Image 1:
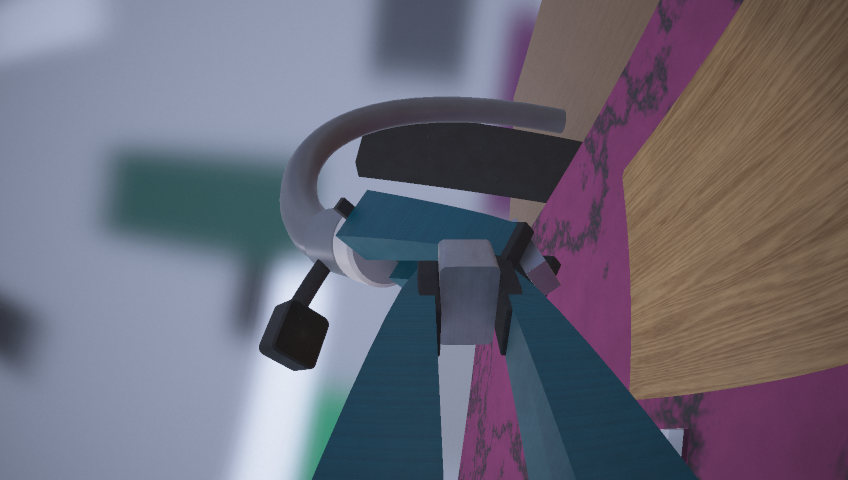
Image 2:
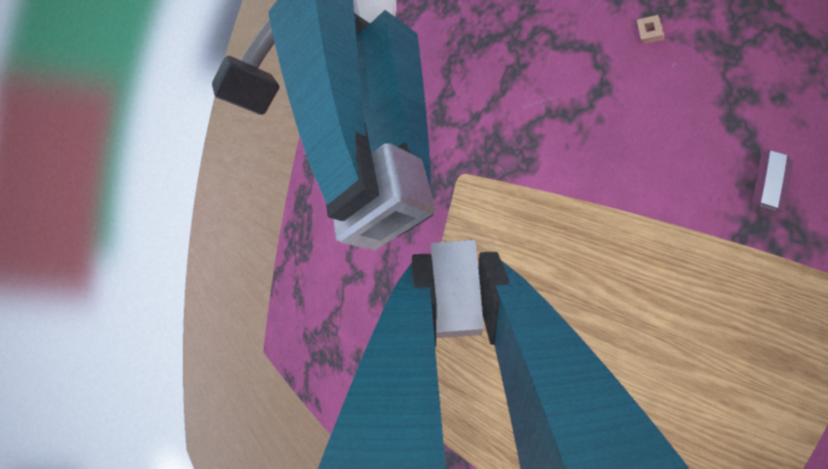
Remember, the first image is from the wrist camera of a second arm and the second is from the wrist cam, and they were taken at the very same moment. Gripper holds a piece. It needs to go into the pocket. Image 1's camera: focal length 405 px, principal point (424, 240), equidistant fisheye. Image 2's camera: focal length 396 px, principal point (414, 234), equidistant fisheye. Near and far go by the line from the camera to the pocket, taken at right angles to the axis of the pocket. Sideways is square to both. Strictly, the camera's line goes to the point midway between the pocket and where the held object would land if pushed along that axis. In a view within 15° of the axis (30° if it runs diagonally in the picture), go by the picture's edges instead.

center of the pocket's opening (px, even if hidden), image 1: (462, 278)
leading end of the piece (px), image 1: (544, 279)
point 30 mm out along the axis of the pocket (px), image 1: (456, 244)
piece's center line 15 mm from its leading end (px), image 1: (530, 258)
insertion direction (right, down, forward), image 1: [0.00, 0.42, -0.91]
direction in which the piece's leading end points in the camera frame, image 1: [0.16, 0.52, -0.84]
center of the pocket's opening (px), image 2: (387, 226)
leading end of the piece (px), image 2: (453, 246)
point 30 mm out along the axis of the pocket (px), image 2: (405, 313)
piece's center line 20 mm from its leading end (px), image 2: (456, 295)
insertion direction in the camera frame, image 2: [-0.21, -0.88, 0.43]
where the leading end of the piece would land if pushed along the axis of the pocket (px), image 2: (452, 242)
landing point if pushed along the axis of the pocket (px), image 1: (545, 282)

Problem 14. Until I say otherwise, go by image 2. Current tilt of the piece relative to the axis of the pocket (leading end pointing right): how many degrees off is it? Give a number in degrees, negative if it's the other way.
10

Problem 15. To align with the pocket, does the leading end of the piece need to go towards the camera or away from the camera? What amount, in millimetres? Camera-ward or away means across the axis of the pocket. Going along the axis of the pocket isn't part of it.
25.8 mm towards

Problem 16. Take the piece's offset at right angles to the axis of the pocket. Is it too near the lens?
No

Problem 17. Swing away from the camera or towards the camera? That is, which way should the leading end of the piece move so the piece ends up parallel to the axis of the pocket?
towards

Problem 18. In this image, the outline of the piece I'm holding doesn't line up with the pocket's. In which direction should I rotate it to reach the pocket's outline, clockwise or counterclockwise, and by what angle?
Counterclockwise, 36°.

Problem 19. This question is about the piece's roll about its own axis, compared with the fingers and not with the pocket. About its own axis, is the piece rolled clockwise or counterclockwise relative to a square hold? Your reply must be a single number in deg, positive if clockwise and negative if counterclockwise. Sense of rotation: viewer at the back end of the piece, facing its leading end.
-6
